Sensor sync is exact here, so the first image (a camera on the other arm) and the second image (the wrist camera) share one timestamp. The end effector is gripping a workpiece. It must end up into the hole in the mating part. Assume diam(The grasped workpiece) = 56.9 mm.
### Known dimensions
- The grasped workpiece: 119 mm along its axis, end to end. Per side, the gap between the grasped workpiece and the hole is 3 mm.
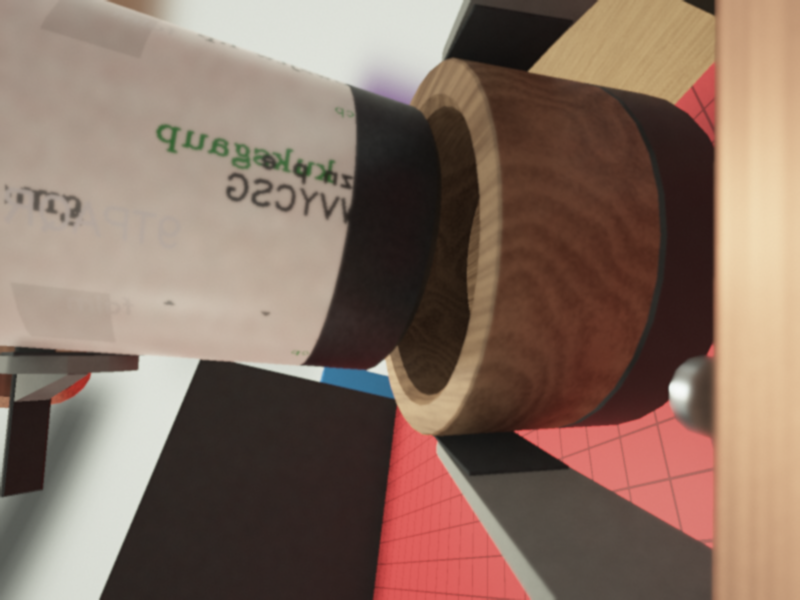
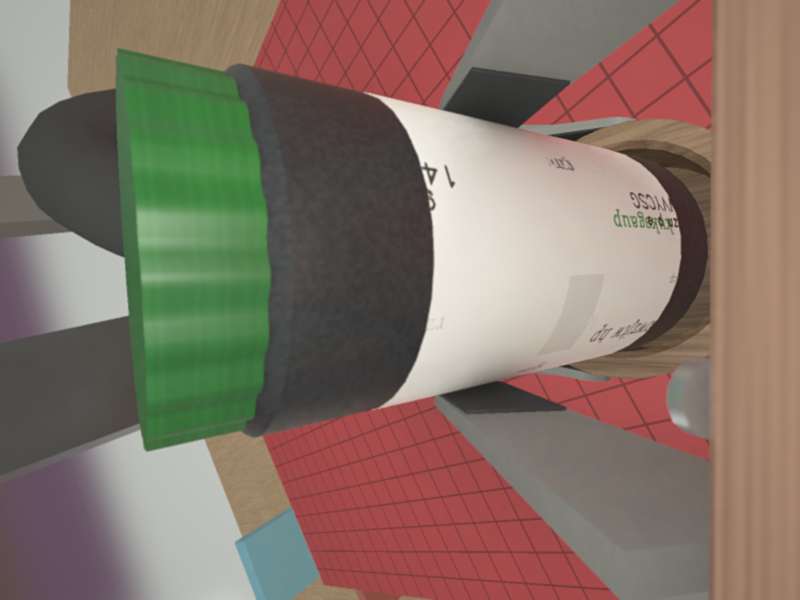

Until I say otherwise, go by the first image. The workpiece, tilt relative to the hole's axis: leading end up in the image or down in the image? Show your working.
Leading end at [382, 242]
50 mm back along its center line: [123, 191]
If it were straight, that would be at [131, 226]
The difference has a component of 32.8 px up in the image
At about 5.46 px/mm, that's 32.8 / 5.46 = 6.0 mm
Its back end leans asin(6.0 / 50) = 7° that way, so its leading end points down in the image
Final answer: down
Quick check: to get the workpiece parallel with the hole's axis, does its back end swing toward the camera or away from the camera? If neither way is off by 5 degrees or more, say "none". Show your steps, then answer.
If it were straight, the workpiece would be seen about 78° from end-on
It's seen about 70° from end-on
Its back end leans 78 - 70 = 8° toward the camera, so its leading end points away from the camera
Final answer: away
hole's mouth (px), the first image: [415, 254]
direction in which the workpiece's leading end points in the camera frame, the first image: [0.91, 0.13, 0.39]
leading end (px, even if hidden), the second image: [601, 255]
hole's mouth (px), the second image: [611, 250]
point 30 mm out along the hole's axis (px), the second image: [565, 238]
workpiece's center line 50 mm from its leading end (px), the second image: [479, 256]
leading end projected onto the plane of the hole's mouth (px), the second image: [611, 257]
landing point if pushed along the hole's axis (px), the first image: [415, 244]
